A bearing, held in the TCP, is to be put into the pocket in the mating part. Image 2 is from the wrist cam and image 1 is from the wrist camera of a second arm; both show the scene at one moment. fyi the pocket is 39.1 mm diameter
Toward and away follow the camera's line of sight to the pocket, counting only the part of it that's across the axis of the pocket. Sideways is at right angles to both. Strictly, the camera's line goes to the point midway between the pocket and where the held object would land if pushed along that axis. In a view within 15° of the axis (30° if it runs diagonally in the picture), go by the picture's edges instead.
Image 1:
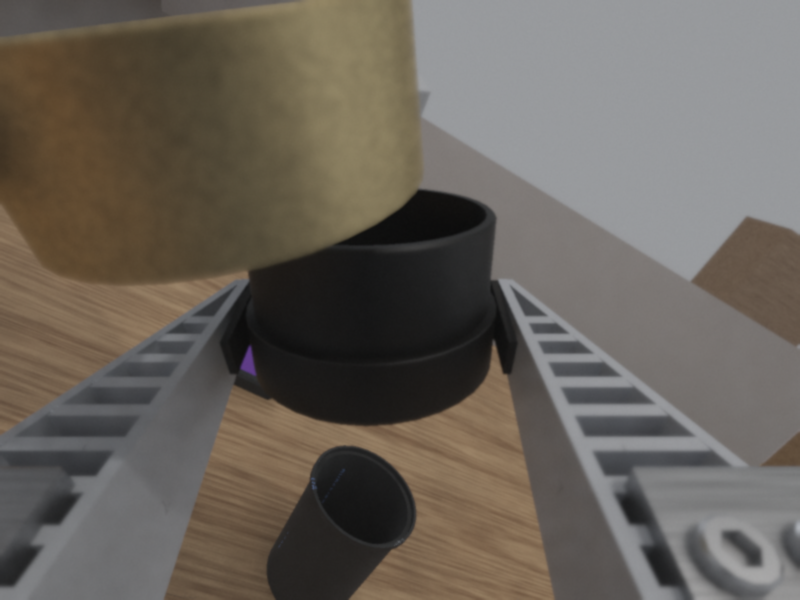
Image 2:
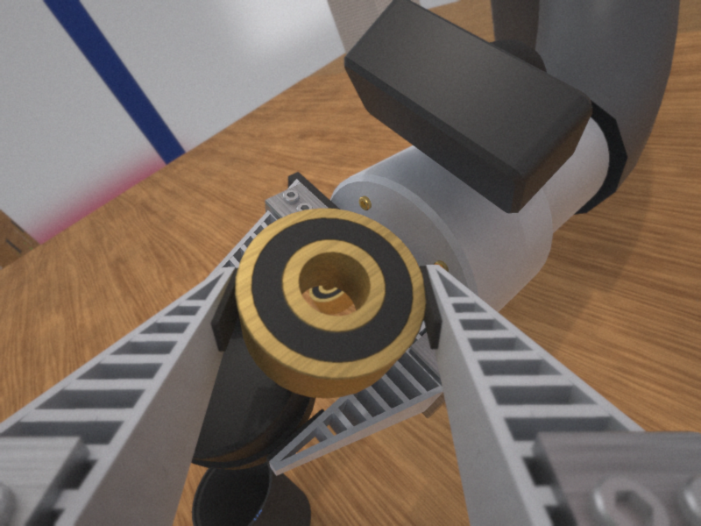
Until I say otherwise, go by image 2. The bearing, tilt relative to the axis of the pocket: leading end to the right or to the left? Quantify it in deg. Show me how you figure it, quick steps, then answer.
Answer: Leading end at (325, 313)
10 mm back along its center line: (331, 294)
If it were straight, that would be at (322, 295)
The difference has a component of 8.1 px to the right
At about 4.67 px/mm, that's 8.1 / 4.67 = 1.7 mm
Its back end leans asin(1.7 / 10) = 10° that way, so its leading end points to the left
Answer: Left, 10 degrees
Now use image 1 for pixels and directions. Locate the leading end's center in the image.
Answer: (244, 187)
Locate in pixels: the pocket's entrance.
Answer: (370, 209)
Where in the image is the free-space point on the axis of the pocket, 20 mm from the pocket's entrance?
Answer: (366, 77)
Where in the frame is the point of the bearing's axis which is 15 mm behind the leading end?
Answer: (192, 21)
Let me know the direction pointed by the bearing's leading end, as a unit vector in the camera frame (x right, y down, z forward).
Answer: [0.10, 0.82, 0.57]
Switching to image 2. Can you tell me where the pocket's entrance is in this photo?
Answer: (215, 361)
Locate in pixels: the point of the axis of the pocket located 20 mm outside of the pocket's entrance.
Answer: (182, 334)
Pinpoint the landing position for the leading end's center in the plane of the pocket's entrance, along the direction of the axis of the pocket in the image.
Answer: (328, 326)
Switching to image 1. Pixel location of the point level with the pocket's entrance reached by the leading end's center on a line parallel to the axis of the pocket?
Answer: (256, 264)
